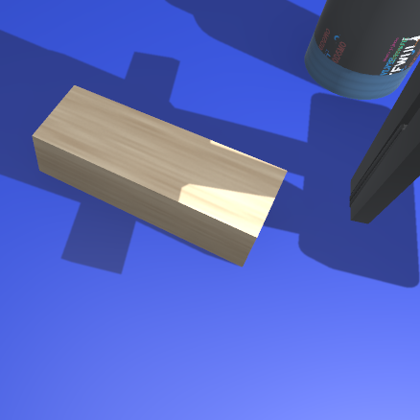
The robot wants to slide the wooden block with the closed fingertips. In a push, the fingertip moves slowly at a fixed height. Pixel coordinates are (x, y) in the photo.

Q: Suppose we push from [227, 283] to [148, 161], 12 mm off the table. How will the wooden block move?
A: It slides, and turns counterclockwise by about 20° (seen from above).
